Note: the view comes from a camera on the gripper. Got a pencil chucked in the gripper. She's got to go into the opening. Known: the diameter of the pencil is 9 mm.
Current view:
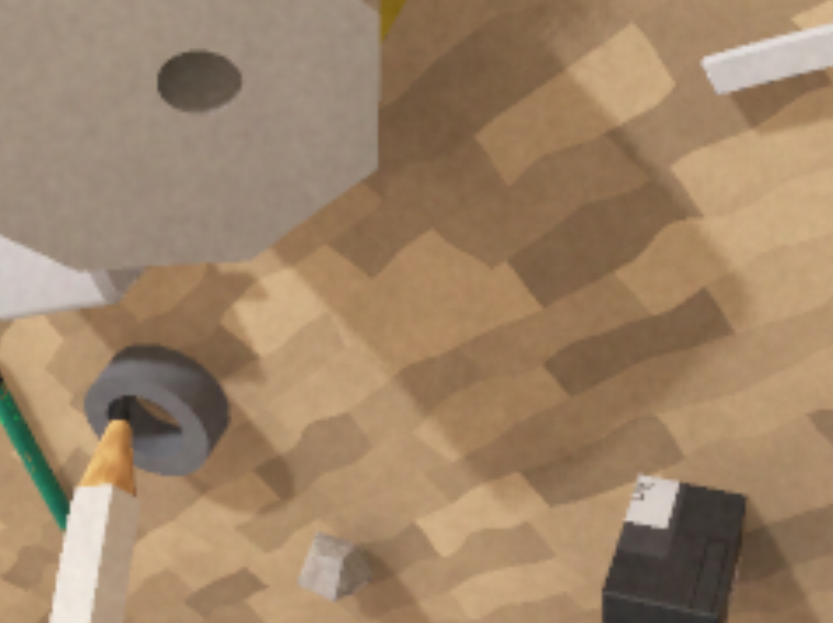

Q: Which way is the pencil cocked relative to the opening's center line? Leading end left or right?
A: Right
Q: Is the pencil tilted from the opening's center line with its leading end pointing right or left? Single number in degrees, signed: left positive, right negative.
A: -3
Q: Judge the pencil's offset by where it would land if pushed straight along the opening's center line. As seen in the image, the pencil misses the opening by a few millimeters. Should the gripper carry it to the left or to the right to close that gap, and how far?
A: To the right, 4.1 mm
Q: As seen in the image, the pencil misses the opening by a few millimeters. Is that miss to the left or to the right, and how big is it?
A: To the left, 4.1 mm
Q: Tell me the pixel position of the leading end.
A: [124, 401]
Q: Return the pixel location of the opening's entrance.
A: [199, 83]
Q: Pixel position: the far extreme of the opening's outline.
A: [193, 114]
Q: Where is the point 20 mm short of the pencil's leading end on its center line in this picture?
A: [100, 534]
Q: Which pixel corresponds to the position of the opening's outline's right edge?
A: [241, 88]
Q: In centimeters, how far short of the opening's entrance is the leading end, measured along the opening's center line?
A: 7.08 cm
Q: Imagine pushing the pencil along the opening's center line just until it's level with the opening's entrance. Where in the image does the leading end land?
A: [173, 84]
